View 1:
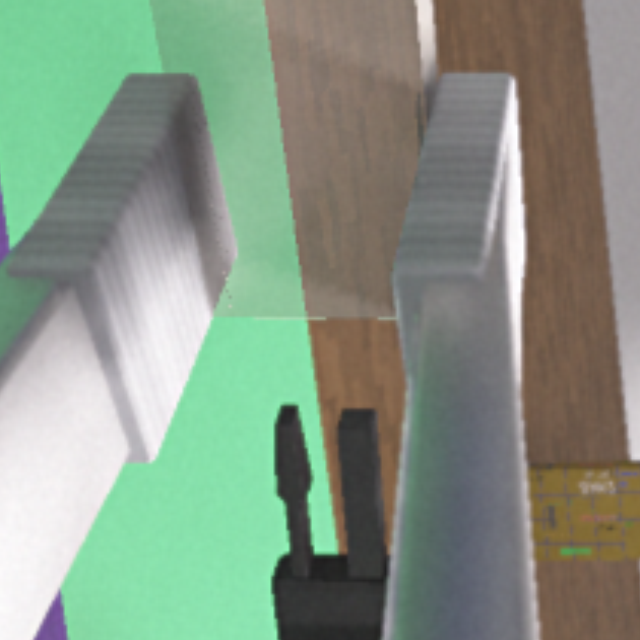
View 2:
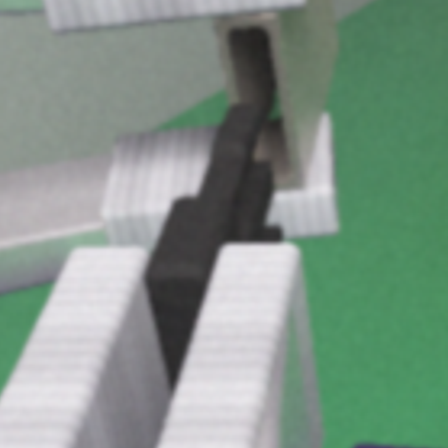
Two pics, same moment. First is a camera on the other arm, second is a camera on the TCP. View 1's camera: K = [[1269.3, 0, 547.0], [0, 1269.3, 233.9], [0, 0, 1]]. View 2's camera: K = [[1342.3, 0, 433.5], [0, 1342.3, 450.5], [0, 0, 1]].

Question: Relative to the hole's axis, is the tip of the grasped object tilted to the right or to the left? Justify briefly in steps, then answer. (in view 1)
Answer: Tip at (356, 416)
30 mm back along its center line: (370, 587)
If it were straight, that would be at (378, 583)
The difference has a component of 8.8 px to the left
At about 7.19 px/mm, that's 8.8 / 7.19 = 1.2 mm
Its back end leans asin(1.2 / 30) = 2° that way, so its tip points to the right
Final answer: right

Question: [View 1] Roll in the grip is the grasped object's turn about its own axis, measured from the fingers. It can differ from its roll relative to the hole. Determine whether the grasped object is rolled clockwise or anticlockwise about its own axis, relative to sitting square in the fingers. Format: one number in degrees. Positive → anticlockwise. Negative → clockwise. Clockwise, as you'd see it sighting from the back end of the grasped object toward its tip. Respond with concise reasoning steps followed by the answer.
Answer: Across its tip, its midline runs from (277, 414) to (435, 418)
Square in the fingers, that would run from (277, 414) to (435, 418)
So it's rolled about 0°
Final answer: 0

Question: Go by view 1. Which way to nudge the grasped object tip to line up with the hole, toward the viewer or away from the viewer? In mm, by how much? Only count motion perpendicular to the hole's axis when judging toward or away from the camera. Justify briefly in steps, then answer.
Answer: View 1: tip at (356, 416), hole at (334, 298)
View 2: tip at (257, 173), hole at (260, 108)
Let g be the gap along the axis, d the offset away from view 1's camera, and s the offset to the right in view 1
s ≈ 0.8 mm
In view 1 it looks 15.5 mm out along the axis: 0.84 g - 0.54 d = 15.5
In view 2 it looks 2.2 mm across the axis (right is positive): 0.99 d - 0.16 s = 2.2
Solving: g = 20.0 mm, d = 2.4 mm
Final answer: toward, 2.4 mm

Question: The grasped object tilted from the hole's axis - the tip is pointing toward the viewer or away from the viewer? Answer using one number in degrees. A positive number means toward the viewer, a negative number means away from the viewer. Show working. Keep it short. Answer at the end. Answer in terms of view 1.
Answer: Tip at (356, 416)
30 mm back along its center line: (370, 587)
If it were straight, that would be at (378, 583)
The difference has a component of 2.2 px toward the viewer
At about 5.17 px/mm, that's 2.2 / 5.17 = 0.4 mm
Its back end leans asin(0.4 / 30) = 1° that way, so its tip points away from the viewer
Final answer: -1
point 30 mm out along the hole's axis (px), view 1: (359, 489)
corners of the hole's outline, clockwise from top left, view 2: (224, 27), (268, 25), (293, 182), (253, 184)
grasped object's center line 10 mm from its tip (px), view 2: (244, 214)
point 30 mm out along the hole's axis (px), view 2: (227, 214)
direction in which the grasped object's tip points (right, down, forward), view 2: [0.06, -0.67, 0.74]
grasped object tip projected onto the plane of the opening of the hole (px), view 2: (277, 106)
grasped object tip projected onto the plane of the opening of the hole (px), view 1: (339, 287)
